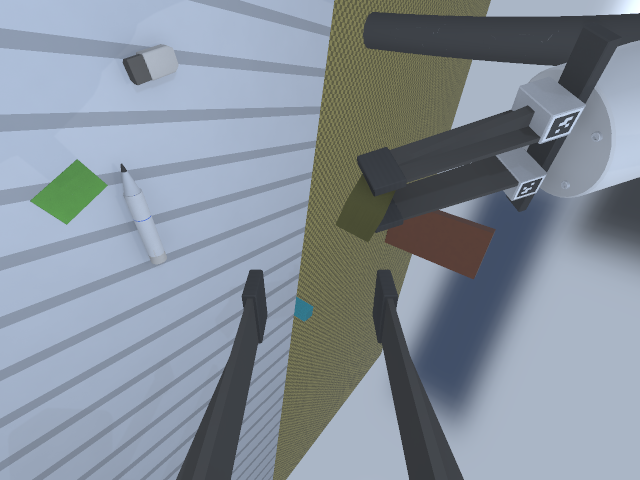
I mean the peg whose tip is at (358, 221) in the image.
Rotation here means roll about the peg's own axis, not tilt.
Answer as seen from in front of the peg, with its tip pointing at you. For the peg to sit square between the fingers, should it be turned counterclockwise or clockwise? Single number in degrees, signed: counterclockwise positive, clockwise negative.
21
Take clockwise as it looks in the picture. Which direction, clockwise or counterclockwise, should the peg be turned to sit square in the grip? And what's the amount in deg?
counterclockwise, 21°
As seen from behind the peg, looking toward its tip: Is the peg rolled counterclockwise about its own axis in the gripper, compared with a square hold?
yes
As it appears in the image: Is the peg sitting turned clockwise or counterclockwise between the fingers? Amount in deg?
clockwise, 21°
